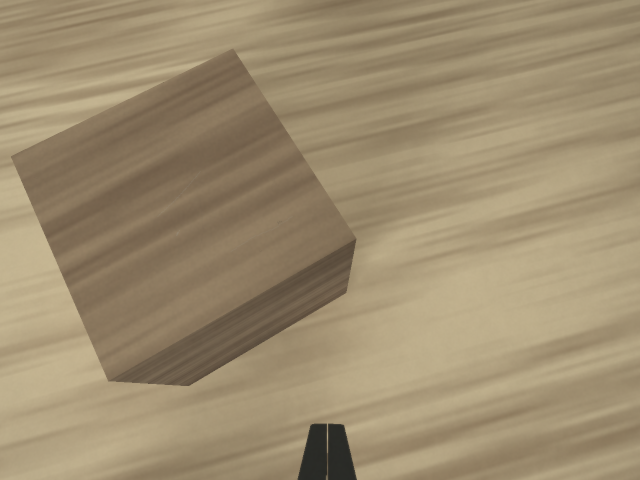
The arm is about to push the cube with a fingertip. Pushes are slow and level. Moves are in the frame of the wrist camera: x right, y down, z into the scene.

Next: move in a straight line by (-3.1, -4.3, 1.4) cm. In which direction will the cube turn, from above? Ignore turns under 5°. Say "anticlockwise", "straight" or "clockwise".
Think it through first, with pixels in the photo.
The push goes from (327, 431) to (202, 235).
In the photo, it goes mostly up.
The center of mass is at (208, 236). Projected to the push's height, it's at (185, 207).
The push's line passes through the center of mass.
Pushing up, through the center of mass, slides it with almost no turn.
Answer: straight
